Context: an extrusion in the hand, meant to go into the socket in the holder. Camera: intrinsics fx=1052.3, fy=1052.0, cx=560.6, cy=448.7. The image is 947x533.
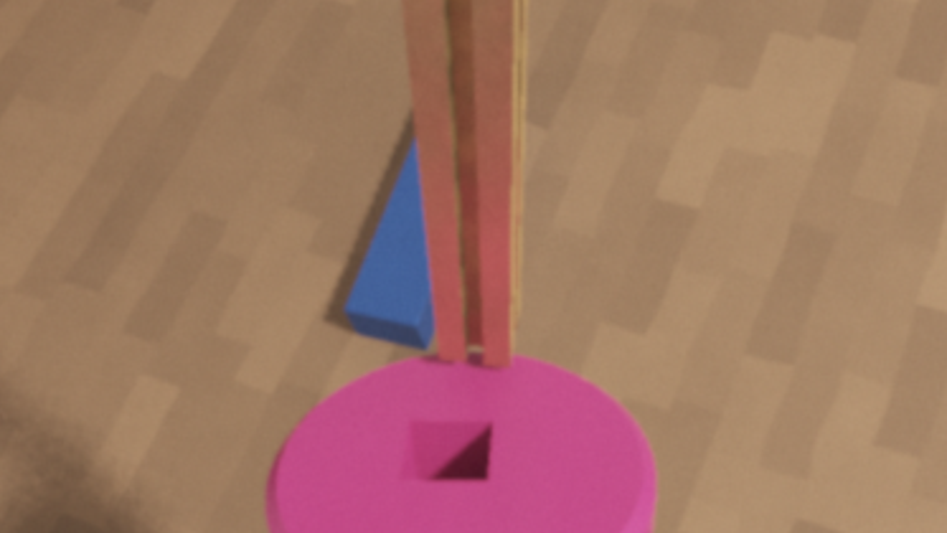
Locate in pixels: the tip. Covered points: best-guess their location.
(480, 333)
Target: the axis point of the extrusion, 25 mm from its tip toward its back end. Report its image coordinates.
(476, 221)
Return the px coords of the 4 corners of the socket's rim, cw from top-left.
(409, 420), (493, 421), (487, 480), (398, 480)
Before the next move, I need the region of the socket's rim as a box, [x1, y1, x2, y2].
[398, 420, 493, 480]
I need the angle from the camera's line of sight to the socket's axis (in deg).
47 deg
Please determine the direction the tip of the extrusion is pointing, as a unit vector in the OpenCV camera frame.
[-0.05, 0.44, 0.90]
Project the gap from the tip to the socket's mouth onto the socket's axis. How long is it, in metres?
0.0036 m
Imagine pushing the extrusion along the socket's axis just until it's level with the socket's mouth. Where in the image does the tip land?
(481, 353)
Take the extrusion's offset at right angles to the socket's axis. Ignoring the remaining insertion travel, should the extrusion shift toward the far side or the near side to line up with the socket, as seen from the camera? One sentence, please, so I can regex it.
It should shift toward the near side.
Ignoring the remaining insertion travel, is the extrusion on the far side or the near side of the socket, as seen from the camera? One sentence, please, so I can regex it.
It is on the far side.
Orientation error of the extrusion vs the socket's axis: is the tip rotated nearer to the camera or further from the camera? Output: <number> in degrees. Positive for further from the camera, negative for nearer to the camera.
+20
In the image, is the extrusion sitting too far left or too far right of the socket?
Right
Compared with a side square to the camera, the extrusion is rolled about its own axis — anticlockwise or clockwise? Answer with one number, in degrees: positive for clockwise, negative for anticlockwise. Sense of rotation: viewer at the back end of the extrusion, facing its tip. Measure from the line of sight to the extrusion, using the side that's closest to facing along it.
+11
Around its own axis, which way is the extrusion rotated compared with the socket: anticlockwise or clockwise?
clockwise
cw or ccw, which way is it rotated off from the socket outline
cw
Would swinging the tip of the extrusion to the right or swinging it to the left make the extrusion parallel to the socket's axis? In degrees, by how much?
0 deg
